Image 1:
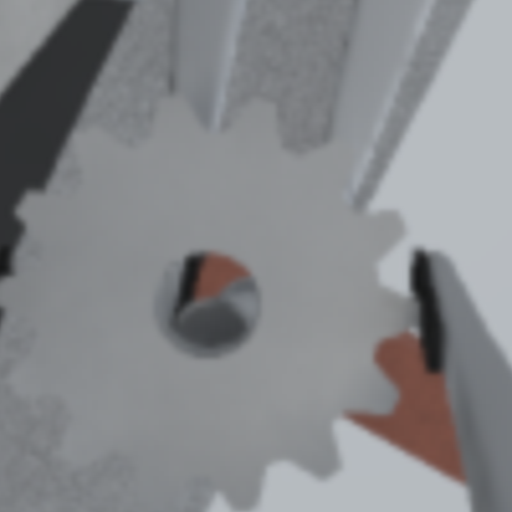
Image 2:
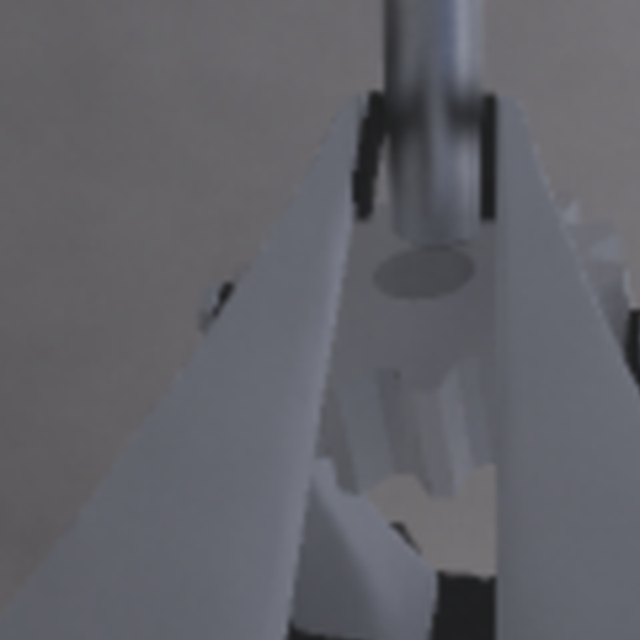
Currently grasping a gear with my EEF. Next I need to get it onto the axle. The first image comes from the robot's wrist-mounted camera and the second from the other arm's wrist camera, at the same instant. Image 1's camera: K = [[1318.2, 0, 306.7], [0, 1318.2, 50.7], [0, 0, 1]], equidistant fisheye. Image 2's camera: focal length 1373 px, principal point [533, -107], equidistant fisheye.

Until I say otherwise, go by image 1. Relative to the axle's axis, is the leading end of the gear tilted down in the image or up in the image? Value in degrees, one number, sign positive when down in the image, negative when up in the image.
-2

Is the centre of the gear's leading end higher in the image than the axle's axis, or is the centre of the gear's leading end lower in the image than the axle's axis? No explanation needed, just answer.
Higher

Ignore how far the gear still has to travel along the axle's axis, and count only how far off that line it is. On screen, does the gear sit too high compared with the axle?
Yes
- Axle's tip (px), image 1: [213, 342]
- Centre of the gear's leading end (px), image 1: [209, 299]
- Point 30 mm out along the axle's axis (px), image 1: [176, 357]
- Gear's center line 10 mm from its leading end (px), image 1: [208, 303]
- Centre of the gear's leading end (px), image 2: [423, 272]
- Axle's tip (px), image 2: [436, 228]
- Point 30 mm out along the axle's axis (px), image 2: [442, 436]
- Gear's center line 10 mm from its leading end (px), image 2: [435, 345]
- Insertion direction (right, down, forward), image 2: [0.01, -0.97, -0.26]
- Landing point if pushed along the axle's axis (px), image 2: [423, 250]
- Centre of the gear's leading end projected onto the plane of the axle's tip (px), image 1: [212, 298]
